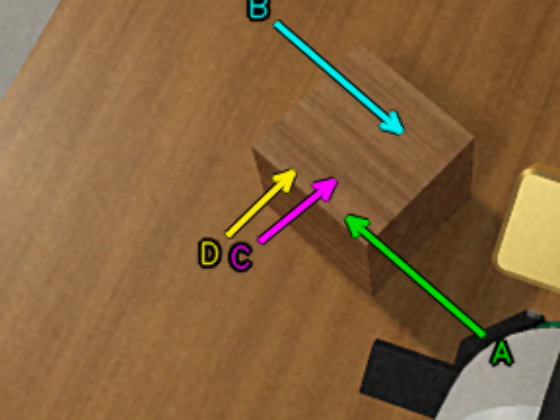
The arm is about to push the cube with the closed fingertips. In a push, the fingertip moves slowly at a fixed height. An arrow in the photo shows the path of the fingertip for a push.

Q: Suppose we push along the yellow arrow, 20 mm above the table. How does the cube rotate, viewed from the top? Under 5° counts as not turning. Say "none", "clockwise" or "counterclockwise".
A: clockwise
